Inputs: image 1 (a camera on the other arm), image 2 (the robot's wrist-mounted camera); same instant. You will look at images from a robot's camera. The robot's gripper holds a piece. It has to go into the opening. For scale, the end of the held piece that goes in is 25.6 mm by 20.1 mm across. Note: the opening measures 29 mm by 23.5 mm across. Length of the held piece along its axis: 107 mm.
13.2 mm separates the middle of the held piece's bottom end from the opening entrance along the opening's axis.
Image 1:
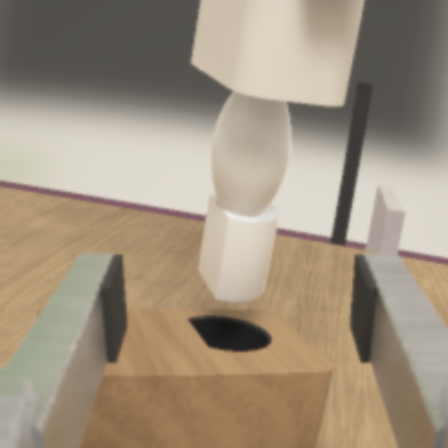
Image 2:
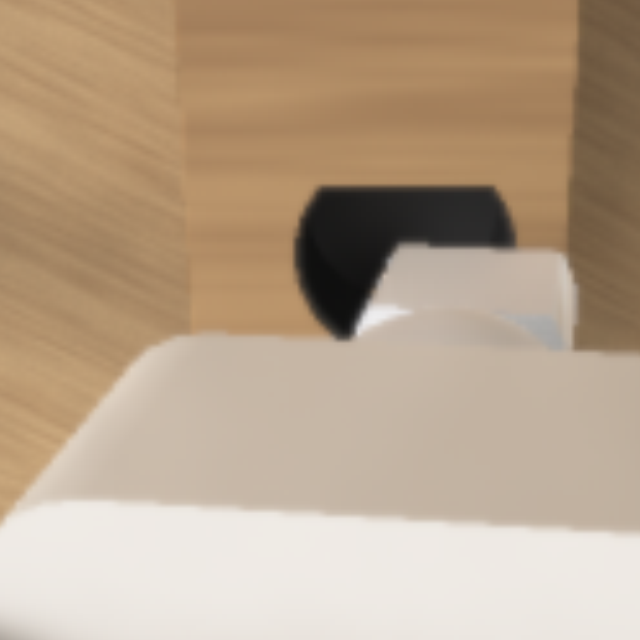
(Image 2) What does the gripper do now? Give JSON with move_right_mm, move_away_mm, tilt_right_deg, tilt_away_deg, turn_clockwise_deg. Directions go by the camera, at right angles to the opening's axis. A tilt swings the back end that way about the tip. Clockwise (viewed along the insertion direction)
{"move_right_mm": -9.1, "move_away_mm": -2.9, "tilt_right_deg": 8, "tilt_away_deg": 3, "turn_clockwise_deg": 0}
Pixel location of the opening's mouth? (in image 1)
[225, 332]
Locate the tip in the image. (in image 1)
[226, 285]
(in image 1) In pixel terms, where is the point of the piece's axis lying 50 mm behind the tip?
[251, 141]
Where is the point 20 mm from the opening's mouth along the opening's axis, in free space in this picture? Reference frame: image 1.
[234, 274]
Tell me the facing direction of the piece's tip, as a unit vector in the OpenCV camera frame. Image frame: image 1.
[-0.16, 0.91, 0.37]
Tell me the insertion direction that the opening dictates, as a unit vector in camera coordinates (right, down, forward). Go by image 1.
[-0.14, 0.96, 0.24]
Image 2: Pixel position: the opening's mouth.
[405, 257]
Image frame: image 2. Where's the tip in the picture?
[478, 300]
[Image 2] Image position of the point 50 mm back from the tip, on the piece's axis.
[438, 440]
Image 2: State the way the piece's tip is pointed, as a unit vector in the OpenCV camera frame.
[0.14, -0.43, 0.89]
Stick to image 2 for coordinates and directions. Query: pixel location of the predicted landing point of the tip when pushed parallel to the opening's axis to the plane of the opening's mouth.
[473, 268]
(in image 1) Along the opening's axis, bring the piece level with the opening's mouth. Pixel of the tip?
[221, 322]
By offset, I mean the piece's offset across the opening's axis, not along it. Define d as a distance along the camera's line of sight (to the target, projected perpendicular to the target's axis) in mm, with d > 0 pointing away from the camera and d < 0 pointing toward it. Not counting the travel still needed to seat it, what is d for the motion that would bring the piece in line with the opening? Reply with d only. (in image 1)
-9
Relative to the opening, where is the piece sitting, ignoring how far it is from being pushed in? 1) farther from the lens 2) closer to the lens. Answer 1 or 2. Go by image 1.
1
